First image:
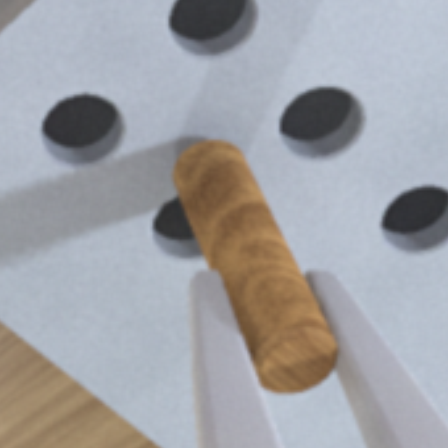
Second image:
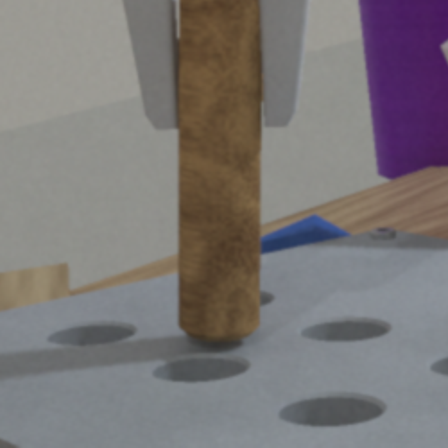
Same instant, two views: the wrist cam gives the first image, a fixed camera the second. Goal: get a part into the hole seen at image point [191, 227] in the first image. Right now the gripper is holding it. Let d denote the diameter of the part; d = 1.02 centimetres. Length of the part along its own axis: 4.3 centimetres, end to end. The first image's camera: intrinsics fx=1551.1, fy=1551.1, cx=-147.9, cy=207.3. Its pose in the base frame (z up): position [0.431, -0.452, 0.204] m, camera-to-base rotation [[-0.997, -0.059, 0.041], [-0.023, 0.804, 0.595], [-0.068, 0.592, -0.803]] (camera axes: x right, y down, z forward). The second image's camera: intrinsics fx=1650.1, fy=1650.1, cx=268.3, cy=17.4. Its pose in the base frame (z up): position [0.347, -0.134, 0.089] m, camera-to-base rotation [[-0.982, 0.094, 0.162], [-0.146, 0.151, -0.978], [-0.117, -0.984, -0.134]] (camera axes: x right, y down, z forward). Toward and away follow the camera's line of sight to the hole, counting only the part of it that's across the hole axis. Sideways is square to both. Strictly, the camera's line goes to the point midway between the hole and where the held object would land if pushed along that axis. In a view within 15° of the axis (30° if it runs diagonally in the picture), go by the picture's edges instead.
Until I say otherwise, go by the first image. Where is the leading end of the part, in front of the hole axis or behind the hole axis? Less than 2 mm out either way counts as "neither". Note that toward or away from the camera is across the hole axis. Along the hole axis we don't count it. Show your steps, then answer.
The first image: tip at (207, 167), hole at (191, 227)
The second image: tip at (218, 331), hole at (199, 367)
Let g be the gap along the axis, d the offset away from the first image's camera, and s the offset to the right in the first image
s ≈ 4.9 mm
In the first image it looks -7.3 mm out along the axis: 0.57 g + 0.82 d - 0.02 s = -7.3
In the second image it looks 4.2 mm out along the axis: 0.96 g - 0.27 d + 0.06 s = 4.2
Solving: g = 1.3 mm, d = -9.7 mm
Answer: in front

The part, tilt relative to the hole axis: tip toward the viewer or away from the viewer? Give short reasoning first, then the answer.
If it were straight, the part would be seen about 33° from end-on
It's seen about 36° from end-on
Its tail end leans 36 - 33 = 3° away from the viewer, so its tip points toward the viewer
Answer: toward

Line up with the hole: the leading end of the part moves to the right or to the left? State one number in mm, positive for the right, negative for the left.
-4.9
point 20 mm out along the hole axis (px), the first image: (219, 309)
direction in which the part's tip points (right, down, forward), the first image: [-0.05, -0.56, 0.83]
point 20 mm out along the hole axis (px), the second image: (192, 200)
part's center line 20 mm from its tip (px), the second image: (219, 174)
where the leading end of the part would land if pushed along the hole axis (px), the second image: (219, 342)
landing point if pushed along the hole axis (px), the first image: (205, 162)

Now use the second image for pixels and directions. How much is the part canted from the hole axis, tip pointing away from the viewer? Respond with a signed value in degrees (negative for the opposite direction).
2

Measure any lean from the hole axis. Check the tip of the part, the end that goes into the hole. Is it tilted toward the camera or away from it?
Away from it

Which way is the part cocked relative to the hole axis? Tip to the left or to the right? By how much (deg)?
3° left

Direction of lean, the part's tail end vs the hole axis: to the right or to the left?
right
